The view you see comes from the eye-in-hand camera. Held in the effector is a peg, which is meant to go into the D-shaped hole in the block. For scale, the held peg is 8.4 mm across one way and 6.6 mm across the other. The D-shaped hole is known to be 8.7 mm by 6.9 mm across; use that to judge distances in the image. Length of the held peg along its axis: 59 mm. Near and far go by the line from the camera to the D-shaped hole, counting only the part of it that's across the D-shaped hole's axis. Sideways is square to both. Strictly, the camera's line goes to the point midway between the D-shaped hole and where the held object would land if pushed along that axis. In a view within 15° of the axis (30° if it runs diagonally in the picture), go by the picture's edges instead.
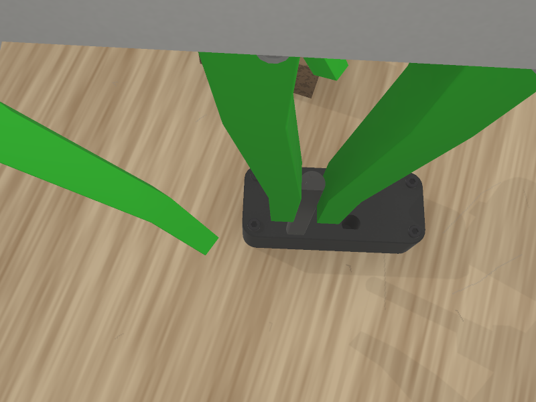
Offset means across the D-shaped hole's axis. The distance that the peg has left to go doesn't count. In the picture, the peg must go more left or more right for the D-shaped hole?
More right

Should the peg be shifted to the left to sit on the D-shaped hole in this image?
No

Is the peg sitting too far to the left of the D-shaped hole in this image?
Yes

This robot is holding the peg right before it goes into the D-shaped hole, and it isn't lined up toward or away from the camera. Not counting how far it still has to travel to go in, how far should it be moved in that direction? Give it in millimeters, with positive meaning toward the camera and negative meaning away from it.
-17.8 mm

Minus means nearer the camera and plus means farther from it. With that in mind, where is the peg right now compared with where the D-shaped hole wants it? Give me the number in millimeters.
-17.8 mm

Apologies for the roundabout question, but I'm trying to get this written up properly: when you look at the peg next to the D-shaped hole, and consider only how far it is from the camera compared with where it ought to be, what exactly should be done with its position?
Move it farther from the camera
